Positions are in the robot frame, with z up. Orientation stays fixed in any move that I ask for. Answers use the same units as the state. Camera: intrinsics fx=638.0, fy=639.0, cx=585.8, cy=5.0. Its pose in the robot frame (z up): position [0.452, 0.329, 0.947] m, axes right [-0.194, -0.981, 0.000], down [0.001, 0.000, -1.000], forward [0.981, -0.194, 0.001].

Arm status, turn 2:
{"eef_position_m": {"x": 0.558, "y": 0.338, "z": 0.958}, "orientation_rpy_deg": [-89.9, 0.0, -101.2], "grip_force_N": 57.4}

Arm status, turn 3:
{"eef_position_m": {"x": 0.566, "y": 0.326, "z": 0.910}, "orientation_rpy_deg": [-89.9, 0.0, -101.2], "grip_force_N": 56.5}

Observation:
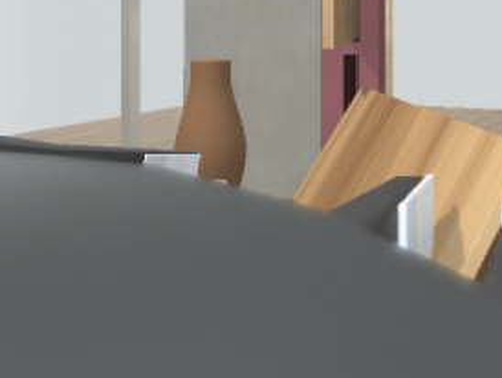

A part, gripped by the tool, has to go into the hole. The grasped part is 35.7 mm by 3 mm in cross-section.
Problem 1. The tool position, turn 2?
{"x": 0.558, "y": 0.338, "z": 0.958}

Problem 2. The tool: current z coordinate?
0.910

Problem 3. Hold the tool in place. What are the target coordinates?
{"x": 0.566, "y": 0.326, "z": 0.910}
